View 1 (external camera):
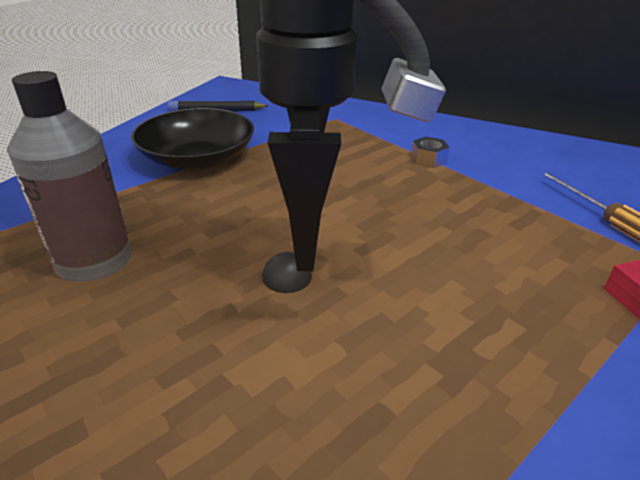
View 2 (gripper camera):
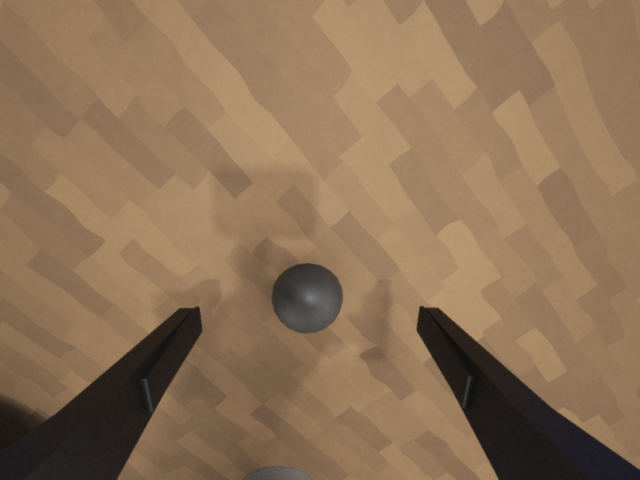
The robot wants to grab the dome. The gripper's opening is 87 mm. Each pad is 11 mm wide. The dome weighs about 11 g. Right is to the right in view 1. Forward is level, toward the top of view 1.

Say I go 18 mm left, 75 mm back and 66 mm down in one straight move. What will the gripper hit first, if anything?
The dome
